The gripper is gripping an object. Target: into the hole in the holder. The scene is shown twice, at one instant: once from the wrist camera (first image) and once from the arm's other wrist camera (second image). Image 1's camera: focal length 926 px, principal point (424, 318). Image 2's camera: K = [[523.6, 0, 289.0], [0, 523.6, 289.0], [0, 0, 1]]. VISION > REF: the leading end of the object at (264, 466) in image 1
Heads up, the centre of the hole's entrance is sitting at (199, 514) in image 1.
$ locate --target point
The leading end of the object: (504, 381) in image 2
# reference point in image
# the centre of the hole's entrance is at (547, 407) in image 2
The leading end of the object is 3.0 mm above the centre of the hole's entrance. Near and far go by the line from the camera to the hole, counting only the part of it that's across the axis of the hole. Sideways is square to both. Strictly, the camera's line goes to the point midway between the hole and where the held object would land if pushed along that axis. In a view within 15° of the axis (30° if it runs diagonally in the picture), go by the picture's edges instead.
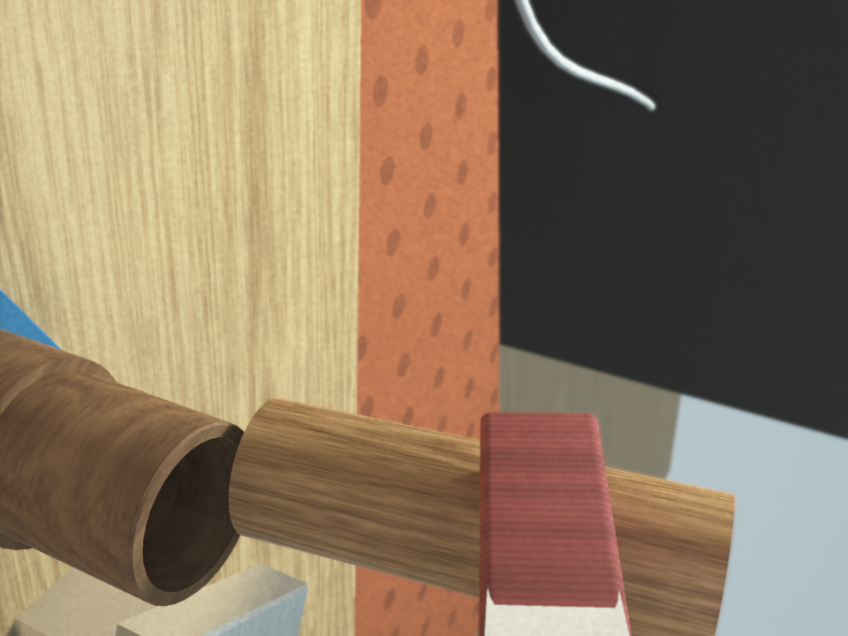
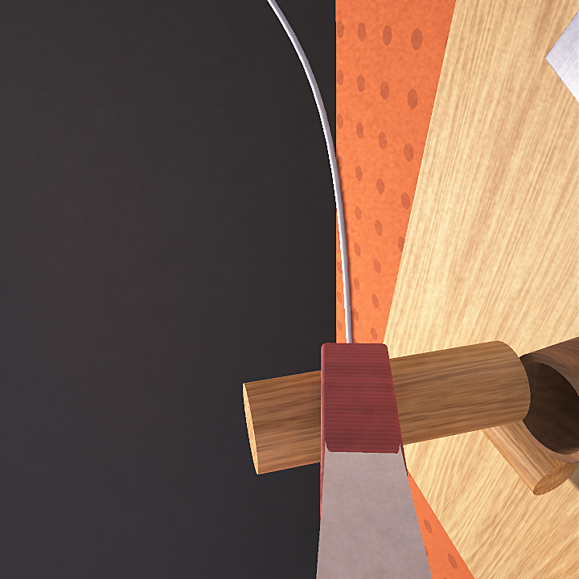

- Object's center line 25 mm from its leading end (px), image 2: (420, 396)
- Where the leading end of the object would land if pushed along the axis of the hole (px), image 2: (512, 378)
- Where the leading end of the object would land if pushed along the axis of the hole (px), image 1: (249, 461)

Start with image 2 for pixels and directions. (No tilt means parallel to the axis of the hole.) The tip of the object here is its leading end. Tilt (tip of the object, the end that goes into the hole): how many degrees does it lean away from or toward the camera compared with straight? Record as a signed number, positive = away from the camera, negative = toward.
-5°

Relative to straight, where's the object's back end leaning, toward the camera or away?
It's leaning away from the camera.

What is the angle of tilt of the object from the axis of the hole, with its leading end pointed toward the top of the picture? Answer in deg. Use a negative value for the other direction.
-8

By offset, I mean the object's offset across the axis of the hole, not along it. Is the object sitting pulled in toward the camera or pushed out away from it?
Pushed out away from the camera, 8 mm.

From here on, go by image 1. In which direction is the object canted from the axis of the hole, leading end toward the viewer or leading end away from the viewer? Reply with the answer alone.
Toward

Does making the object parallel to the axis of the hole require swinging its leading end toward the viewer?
No
